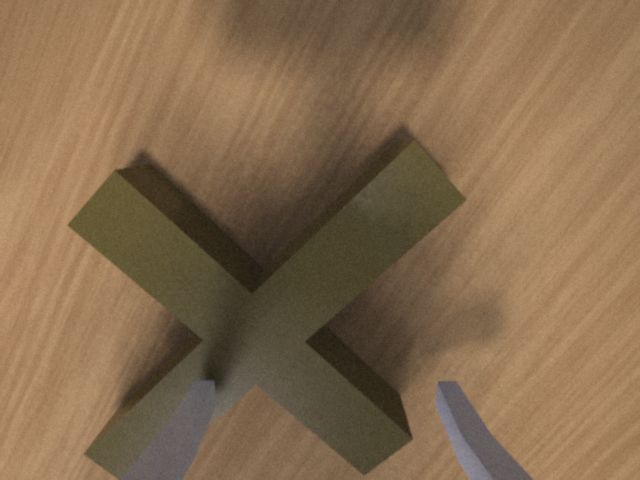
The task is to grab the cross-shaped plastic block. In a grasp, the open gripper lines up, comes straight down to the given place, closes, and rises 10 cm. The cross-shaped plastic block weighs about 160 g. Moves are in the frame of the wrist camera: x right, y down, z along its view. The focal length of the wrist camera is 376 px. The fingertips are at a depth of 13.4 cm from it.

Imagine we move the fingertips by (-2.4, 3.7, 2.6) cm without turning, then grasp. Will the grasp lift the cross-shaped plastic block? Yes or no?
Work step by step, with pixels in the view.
Open fingertips: (175, 456) and (360, 457)
Their height above the table: 1.4 cm
Way in: a finger hits the cross-shaped plastic block at (364, 469).
Answer: No

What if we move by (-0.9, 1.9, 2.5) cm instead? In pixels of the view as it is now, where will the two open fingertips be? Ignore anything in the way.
(211, 414) and (396, 414)

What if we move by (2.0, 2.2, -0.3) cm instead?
(269, 460) and (496, 461)

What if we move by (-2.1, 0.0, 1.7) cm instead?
(174, 376) and (370, 377)
